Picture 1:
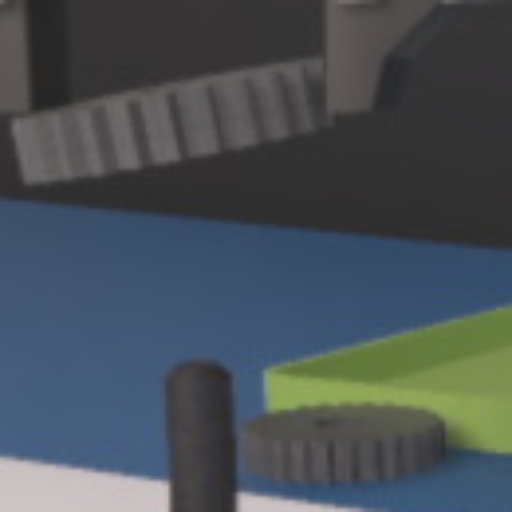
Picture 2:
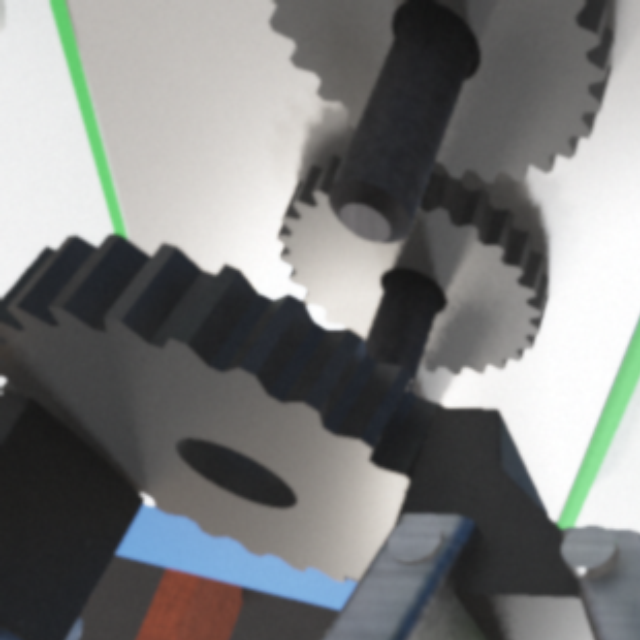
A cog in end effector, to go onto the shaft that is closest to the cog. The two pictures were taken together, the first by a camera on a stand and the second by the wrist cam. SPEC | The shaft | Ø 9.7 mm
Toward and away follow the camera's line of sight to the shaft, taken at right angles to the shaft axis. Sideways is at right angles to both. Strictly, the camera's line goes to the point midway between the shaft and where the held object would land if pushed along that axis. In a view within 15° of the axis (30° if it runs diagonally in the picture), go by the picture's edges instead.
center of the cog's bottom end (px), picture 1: (190, 149)
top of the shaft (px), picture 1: (197, 363)
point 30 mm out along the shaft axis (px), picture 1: (186, 152)
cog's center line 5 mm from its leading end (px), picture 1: (182, 114)
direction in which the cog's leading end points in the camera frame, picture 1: [0.19, 0.97, 0.16]
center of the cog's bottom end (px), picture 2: (279, 409)
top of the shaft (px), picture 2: (365, 223)
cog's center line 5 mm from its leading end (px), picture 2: (256, 445)
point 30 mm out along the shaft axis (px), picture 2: (289, 417)
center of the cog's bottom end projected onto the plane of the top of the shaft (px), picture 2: (358, 211)
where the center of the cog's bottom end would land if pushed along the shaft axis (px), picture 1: (200, 361)
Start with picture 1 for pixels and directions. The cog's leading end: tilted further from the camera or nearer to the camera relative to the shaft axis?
nearer
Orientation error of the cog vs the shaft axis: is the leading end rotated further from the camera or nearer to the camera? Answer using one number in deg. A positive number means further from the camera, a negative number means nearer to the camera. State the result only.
-3.5
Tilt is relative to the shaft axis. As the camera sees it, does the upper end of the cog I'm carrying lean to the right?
No
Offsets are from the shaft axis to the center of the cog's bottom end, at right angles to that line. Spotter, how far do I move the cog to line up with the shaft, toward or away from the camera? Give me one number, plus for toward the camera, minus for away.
+2 mm
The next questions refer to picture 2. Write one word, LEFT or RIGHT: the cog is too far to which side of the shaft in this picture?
LEFT
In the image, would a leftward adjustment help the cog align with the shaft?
No
